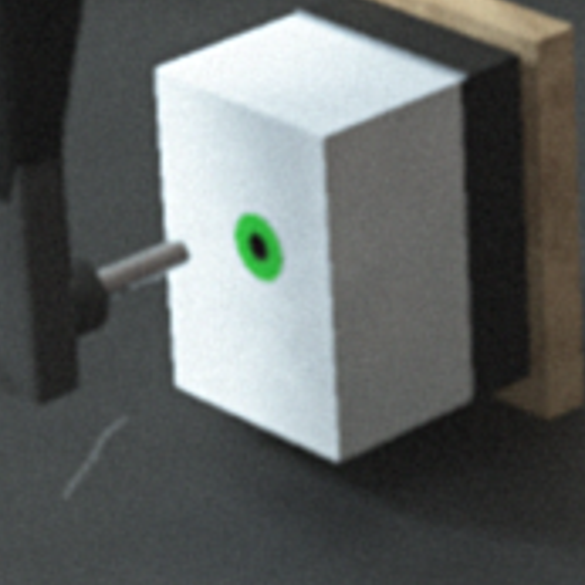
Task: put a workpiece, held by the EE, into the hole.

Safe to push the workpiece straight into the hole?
Not yet. Shift the workpiece 3.7 mm down in the image and 4.3 mm away from the camera. Then push it straight in.
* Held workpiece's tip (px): [184, 250]
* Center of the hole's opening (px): [258, 247]
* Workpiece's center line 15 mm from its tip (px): [101, 285]
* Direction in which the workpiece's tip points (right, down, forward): [0.70, -0.28, 0.66]
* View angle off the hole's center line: 55°
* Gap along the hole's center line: 14.9 mm
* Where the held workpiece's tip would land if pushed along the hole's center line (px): [264, 216]
